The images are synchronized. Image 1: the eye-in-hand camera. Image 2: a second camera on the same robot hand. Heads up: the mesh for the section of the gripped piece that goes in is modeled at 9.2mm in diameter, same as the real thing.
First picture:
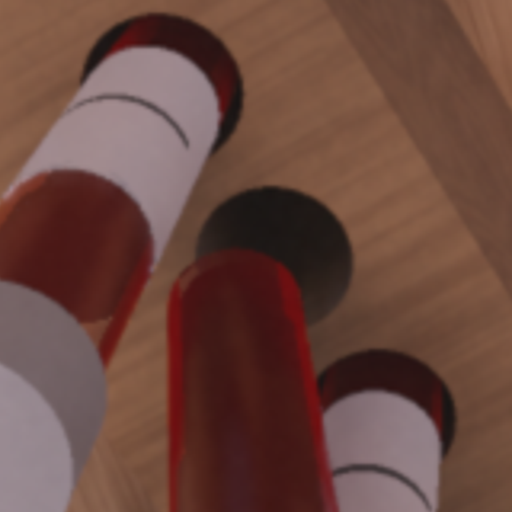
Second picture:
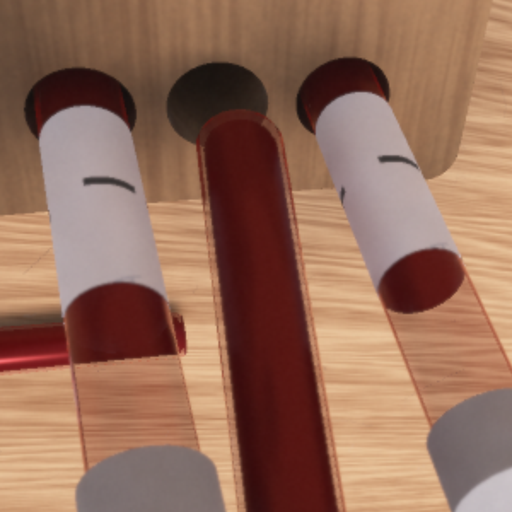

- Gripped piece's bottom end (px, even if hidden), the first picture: [234, 306]
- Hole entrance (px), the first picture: [274, 260]
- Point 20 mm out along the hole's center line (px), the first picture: [238, 376]
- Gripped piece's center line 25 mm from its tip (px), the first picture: [250, 476]
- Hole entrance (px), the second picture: [218, 106]
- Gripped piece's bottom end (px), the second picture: [239, 138]
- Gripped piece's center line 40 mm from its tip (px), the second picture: [286, 472]
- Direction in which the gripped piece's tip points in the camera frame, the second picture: [-0.20, -0.86, 0.47]
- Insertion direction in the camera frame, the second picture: [-0.31, -0.77, 0.56]
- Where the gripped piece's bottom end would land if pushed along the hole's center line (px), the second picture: [224, 93]
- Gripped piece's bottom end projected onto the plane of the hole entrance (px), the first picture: [248, 263]
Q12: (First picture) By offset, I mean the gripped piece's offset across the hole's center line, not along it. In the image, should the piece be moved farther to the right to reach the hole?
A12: Yes
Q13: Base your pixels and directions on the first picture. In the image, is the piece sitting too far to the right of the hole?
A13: No
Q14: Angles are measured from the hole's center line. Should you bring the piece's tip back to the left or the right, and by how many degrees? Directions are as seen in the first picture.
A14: The right, 9°
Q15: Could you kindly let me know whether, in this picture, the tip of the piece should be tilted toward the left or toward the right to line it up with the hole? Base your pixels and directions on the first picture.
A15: The tip should be tilted toward the right.
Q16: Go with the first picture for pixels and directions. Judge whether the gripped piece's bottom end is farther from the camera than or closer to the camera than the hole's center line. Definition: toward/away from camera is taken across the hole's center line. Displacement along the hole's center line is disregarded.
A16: Farther
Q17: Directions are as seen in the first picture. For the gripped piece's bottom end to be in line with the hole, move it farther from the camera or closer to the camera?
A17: Closer
